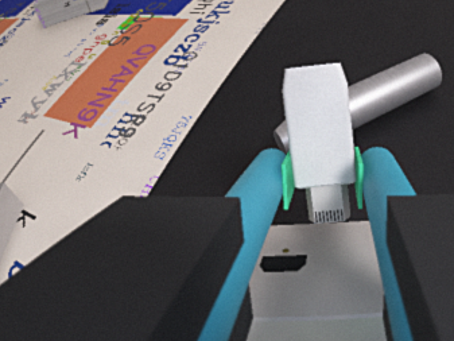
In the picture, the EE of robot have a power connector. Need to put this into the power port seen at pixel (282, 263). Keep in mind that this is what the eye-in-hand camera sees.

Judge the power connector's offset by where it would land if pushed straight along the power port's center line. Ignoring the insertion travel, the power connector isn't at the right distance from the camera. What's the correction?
Bring it closer to the camera.
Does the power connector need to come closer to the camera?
Yes.
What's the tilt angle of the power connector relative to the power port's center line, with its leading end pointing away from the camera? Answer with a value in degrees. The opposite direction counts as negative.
-1
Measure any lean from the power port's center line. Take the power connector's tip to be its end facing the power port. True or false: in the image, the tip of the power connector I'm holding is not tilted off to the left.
True
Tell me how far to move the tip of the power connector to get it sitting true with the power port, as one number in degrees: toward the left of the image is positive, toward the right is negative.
3°
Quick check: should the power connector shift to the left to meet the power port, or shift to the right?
It should shift to the left.
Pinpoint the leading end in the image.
(330, 217)
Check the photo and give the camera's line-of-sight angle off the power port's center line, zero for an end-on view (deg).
63
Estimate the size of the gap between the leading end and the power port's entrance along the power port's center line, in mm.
6.8
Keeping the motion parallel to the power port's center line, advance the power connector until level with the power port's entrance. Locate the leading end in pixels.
(331, 237)
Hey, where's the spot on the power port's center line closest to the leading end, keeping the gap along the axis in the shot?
(280, 241)
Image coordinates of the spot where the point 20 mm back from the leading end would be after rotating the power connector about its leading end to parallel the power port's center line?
(326, 154)
